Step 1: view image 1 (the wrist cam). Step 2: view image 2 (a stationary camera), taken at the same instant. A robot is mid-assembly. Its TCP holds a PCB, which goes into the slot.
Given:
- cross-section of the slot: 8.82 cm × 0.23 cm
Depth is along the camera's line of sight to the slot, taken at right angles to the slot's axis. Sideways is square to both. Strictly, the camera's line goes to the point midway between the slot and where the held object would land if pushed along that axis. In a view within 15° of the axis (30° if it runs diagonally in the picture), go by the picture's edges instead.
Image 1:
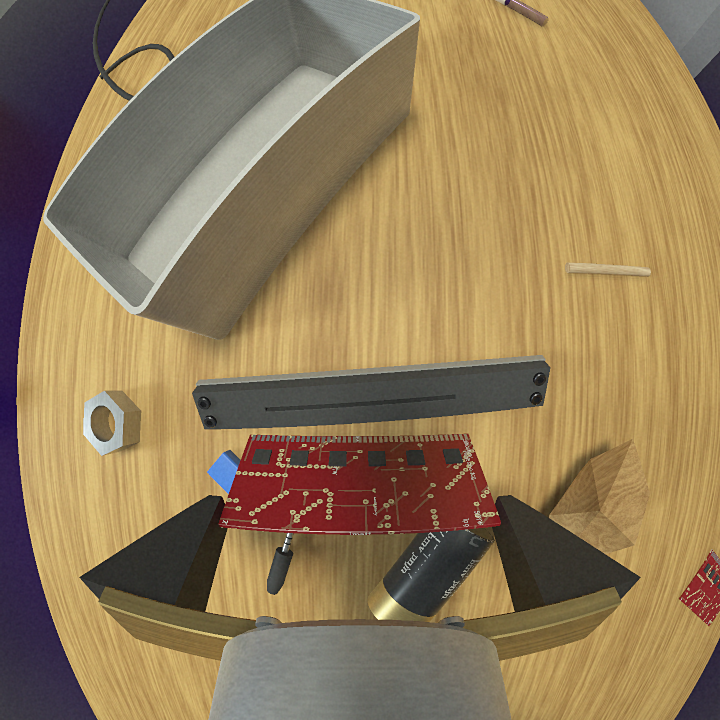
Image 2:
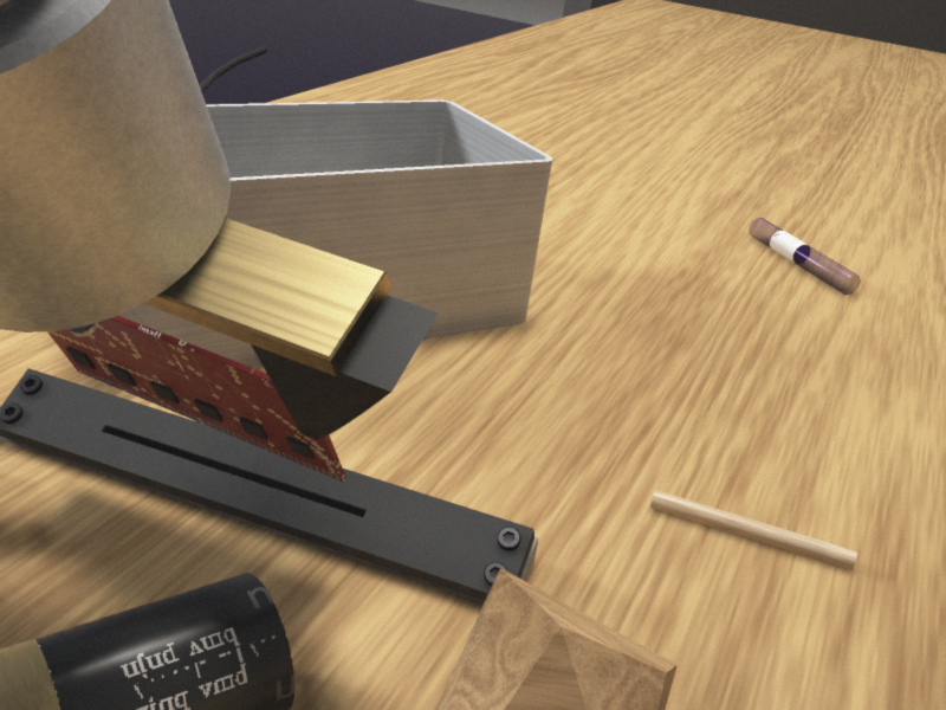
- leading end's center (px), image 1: (359, 437)
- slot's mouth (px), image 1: (359, 404)
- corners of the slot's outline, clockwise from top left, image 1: (268, 407), (452, 395), (452, 399), (269, 411)
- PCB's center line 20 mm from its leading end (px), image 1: (359, 473)
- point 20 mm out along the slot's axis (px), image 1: (359, 431)
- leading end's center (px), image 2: (206, 422)
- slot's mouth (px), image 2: (229, 469)
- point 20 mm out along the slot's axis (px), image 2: (210, 437)
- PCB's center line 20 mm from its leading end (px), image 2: (184, 386)
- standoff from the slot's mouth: 26 mm
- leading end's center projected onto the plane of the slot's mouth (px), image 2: (231, 465)
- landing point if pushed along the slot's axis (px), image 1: (359, 401)
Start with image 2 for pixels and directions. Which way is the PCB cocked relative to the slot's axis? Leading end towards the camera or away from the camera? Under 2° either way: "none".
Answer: none
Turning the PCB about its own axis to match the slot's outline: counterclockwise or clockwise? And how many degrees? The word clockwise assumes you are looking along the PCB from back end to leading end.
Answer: counterclockwise, 5°
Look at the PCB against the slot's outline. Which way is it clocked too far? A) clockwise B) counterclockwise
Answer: A
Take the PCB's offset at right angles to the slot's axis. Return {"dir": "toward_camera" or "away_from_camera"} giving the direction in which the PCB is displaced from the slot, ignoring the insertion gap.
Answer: {"dir": "away_from_camera"}
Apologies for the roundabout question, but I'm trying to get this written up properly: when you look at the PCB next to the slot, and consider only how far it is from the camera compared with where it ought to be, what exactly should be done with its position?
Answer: Move it closer to the camera
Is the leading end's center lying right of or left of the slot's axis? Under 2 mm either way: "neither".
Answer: neither
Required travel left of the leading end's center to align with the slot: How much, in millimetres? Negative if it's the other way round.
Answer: 1
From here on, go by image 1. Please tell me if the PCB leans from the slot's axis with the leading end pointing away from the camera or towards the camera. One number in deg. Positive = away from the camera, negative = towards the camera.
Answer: -1
